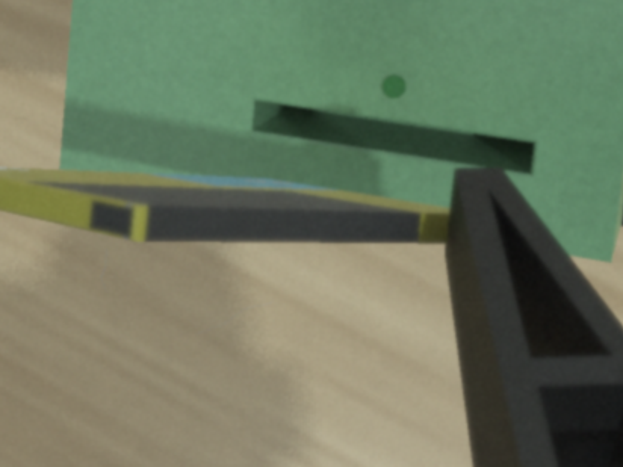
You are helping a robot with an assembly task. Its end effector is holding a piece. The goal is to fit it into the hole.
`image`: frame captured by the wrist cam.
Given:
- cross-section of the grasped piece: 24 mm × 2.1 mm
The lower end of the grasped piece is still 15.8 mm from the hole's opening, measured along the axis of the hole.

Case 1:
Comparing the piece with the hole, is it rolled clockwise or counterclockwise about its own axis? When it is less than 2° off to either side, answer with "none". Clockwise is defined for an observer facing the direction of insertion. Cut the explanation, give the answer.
Counterclockwise
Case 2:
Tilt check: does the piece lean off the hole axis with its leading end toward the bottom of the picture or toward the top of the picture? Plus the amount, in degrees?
10° down
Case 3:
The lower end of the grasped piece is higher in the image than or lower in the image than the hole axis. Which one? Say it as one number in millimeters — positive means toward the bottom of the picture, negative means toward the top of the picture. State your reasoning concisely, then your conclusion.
Leading end at (370, 208), hole at (389, 136)
Gap along the axis ≈ 15.8 mm
Pushed straight in, it lands at (409, 167)
Its miss has a component of 29.1 px toward the bottom of the picture
Scale that way ≈ 11.39 px/mm
Offset = 29.1 / 11.39 = 2.6 mm
Answer: 2.6
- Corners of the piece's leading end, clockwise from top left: (267, 178), (493, 214), (490, 244), (265, 204)
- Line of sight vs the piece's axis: 44°
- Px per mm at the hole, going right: 11.4
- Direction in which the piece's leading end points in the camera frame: [0.75, 0.10, 0.65]
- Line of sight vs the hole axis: 16°
